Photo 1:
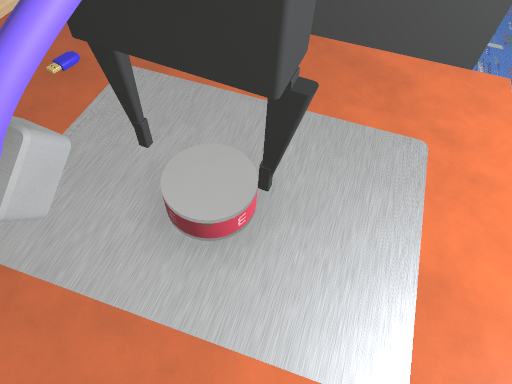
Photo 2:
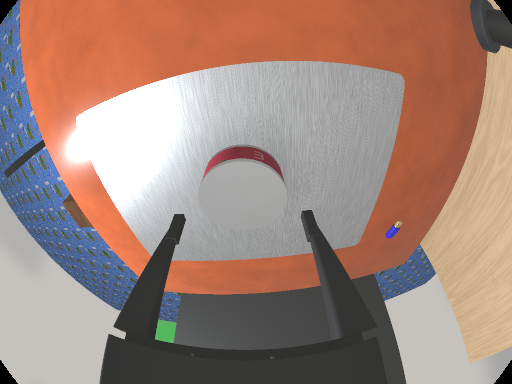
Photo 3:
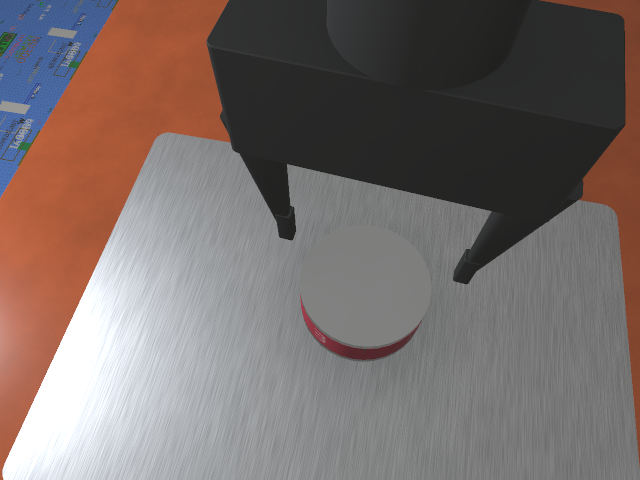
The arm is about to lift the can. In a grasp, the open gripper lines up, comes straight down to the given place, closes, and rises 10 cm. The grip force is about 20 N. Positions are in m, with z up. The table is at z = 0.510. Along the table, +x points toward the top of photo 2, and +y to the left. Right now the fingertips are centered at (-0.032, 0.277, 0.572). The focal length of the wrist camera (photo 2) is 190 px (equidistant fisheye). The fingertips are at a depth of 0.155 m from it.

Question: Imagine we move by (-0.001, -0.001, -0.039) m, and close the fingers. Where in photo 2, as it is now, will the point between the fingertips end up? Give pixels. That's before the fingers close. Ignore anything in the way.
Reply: (243, 188)

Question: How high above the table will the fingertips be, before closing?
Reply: 0.022 m

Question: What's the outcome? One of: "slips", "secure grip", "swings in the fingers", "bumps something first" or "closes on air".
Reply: secure grip

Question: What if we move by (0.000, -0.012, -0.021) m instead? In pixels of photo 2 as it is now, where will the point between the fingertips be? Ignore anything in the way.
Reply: (256, 199)

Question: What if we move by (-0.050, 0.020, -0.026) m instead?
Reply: (226, 231)

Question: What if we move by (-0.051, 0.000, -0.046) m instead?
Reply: (245, 219)

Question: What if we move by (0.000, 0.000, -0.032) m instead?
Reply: (242, 192)

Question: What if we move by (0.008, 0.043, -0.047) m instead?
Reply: (200, 177)

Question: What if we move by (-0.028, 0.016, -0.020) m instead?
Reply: (227, 221)

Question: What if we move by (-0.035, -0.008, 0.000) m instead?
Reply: (252, 242)

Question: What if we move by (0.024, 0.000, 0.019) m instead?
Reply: (239, 210)
